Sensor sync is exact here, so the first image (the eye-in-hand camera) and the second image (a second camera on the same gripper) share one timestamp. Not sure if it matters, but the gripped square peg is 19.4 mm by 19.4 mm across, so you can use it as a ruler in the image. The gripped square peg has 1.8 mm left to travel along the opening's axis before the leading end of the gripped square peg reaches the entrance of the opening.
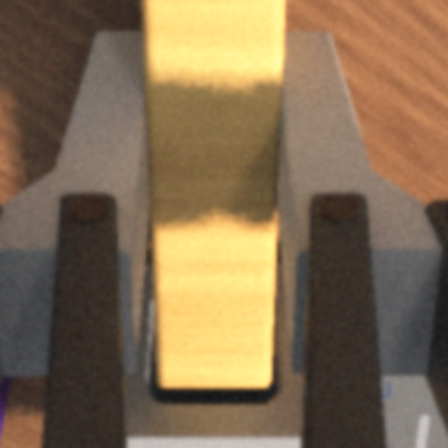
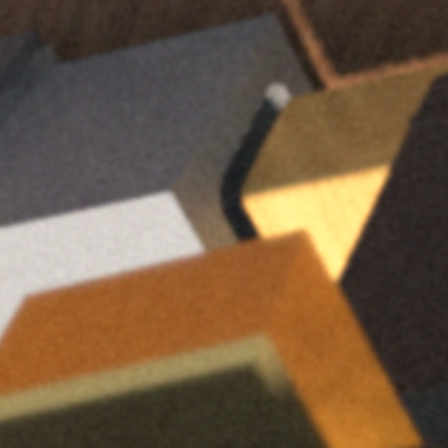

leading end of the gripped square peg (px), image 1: (213, 337)
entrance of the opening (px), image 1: (213, 343)
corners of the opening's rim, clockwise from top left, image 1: (155, 292), (272, 292), (279, 401), (148, 401)
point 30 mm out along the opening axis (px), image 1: (213, 219)
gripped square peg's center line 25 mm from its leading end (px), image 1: (213, 234)
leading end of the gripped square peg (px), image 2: (297, 199)
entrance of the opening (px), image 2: (285, 201)
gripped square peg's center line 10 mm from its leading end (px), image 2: (369, 184)
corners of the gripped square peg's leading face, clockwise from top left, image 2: (291, 92), (347, 203), (304, 312), (239, 194)
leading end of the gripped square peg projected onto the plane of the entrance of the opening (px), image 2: (284, 201)
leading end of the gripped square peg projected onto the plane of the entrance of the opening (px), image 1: (213, 344)

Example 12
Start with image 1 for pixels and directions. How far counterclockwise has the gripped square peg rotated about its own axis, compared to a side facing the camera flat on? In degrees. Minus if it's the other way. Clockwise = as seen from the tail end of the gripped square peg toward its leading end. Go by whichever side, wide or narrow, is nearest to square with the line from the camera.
0
